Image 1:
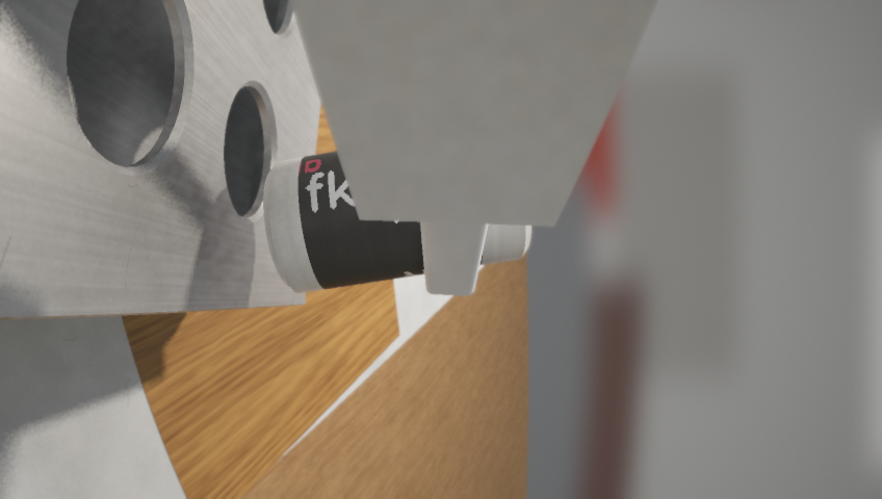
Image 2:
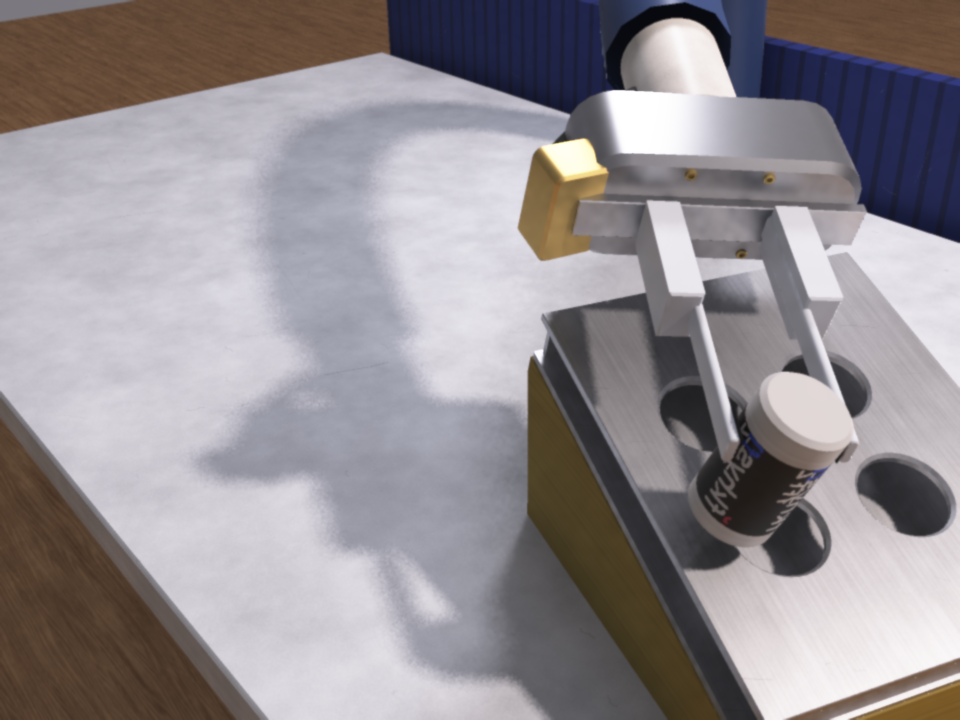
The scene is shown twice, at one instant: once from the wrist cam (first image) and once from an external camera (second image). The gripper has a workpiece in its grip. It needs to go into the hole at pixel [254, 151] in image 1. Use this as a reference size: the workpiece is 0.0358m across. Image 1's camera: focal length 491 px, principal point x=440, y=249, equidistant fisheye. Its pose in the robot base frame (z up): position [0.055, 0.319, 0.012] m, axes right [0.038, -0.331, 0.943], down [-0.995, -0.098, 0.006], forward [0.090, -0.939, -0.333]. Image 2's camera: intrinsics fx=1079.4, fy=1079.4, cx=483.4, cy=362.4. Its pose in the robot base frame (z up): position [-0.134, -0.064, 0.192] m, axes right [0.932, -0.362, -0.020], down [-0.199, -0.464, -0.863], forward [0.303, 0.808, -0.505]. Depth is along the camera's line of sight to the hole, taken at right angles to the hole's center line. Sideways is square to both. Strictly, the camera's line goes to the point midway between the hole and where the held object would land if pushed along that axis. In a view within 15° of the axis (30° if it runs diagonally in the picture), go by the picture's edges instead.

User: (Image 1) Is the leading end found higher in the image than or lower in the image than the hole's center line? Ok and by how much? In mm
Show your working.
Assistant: Leading end at x=282, y=228, hole at x=254, y=151
Gap along the axis ≈ 13.9 mm
Pushed straight in, it lands at x=236, y=227
Its miss has a component of 75.5 px down in the image
Scale that way ≈ 3.48 px/mm
Offset = 75.5 / 3.48 = 21.7 mm
So: lower, 21.7 mm
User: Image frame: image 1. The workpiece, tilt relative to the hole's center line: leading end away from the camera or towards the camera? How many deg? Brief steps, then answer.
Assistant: If it were straight, the workpiece would be seen about 71° from end-on
It's seen about 75° from end-on
Its rear end leans 75 - 71 = 4° away from the camera, so its leading end points towards the camera
So: towards, 4°
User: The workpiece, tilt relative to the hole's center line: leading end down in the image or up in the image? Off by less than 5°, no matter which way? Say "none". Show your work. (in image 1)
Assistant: Leading end at x=282, y=228
10 mm back along its center line: x=318, y=222
If it were straight, that would be at x=318, y=229
The difference has a component of 6.9 px up in the image
At about 3.74 px/mm, that's 6.9 / 3.74 = 1.8 mm
Its rear end leans asin(1.8 / 10) = 10° that way, so its leading end points down in the image
So: down
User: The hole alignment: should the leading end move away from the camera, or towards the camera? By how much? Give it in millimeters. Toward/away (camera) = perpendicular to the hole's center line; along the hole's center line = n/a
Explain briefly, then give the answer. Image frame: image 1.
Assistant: Image 1: leading end at x=282, y=228, hole at x=254, y=151
Image 2: leading end at x=728, y=511, hole at x=778, y=530
Let g be the gap along the axis, d the offset away from image 1's camera, and s the offset downward in image 1
s ≈ 21.7 mm
In image 1 it looks 7.7 mm out along the axis: 0.93 g + 0.38 d - 0.03 s = 7.7
In image 2 it looks -19.7 mm across the axis (right is positive): 0.91 d - 0.41 s = -19.7
Solving: g = 13.8 mm, d = -11.9 mm
So: away, 11.9 mm
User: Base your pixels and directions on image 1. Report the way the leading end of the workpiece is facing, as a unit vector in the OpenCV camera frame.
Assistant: [-0.99, 0.15, -0.04]
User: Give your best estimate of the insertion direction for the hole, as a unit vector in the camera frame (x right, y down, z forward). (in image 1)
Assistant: [-1.00, -0.04, 0.00]
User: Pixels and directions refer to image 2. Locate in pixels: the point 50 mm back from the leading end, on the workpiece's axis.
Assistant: x=790, y=430
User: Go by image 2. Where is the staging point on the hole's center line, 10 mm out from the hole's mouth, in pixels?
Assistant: x=786, y=516
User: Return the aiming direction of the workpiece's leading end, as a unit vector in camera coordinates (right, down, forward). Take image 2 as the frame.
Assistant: [-0.29, 0.67, 0.69]
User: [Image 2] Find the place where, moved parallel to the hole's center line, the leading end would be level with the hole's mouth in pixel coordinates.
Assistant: x=719, y=530
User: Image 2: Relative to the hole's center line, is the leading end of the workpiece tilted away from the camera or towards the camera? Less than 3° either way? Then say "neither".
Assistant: towards
